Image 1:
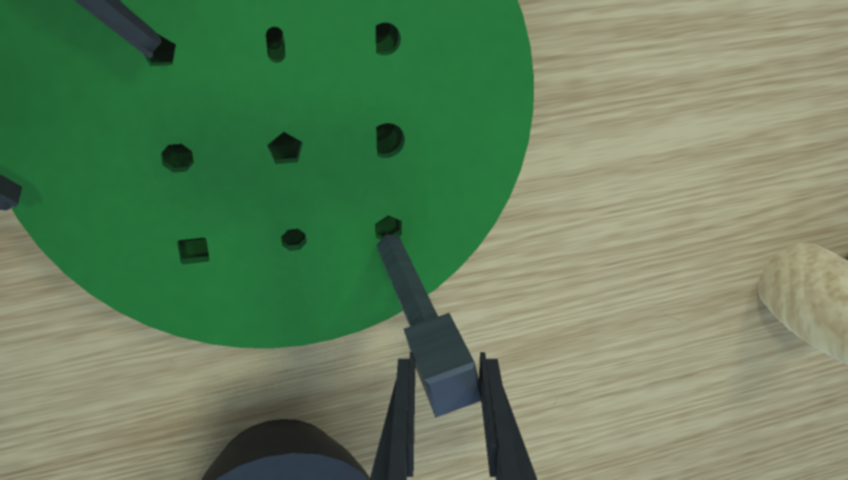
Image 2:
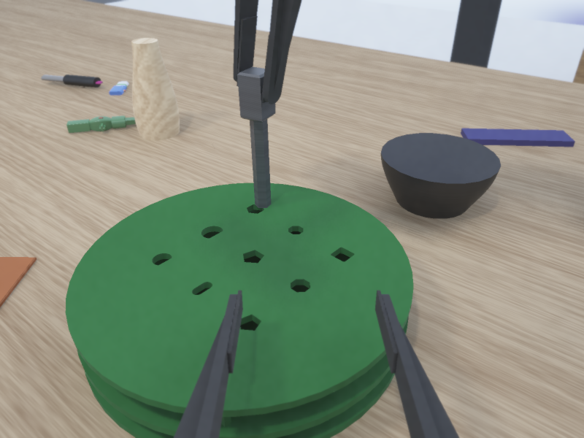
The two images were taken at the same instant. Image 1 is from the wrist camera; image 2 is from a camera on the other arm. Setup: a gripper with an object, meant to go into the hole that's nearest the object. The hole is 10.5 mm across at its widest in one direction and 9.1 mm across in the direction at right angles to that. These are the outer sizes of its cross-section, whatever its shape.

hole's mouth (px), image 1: (388, 229)
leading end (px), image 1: (389, 246)
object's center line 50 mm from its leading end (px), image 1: (427, 330)
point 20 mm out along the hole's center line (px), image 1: (401, 258)
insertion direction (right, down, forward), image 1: [-0.24, -0.47, 0.85]
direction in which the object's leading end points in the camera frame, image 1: [-0.25, -0.46, 0.85]
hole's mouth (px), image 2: (255, 208)
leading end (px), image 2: (263, 204)
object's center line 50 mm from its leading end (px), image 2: (258, 122)
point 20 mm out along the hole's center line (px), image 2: (253, 178)
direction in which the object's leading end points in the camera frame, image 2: [0.01, 0.84, 0.54]
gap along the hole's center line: 0.2 mm
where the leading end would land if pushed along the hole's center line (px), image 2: (263, 204)
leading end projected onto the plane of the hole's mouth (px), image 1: (389, 245)

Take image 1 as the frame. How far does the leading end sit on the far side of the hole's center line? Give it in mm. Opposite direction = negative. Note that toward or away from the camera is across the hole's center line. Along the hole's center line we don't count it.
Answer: 6.1

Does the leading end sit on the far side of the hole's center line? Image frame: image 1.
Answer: yes

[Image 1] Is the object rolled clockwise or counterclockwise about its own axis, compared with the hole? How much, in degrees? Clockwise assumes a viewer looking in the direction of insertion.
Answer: counterclockwise, 14°

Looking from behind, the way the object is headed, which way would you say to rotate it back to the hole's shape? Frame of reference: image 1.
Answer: Clockwise.

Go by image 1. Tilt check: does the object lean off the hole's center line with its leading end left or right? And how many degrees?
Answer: left, 1°
